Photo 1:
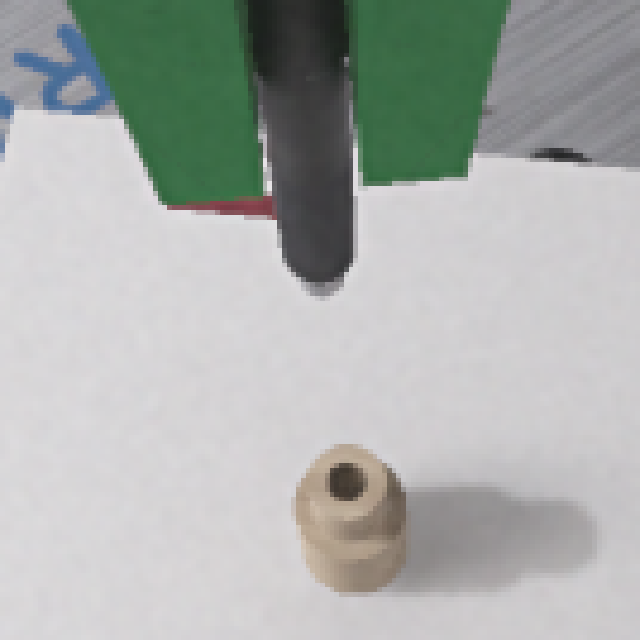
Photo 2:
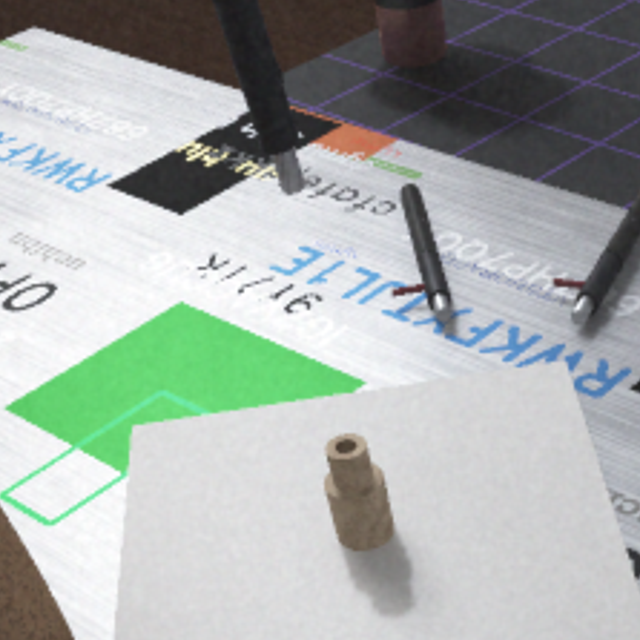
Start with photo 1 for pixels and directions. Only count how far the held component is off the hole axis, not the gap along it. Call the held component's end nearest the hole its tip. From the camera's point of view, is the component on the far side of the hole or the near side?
The far side
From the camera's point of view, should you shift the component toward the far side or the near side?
The near side
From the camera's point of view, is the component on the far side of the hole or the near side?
The far side
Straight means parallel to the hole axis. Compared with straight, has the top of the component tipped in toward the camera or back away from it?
It has tipped 5.0 degrees in toward the camera.
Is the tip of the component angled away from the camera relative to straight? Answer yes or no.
yes
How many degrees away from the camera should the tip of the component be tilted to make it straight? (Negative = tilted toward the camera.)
-5.0°
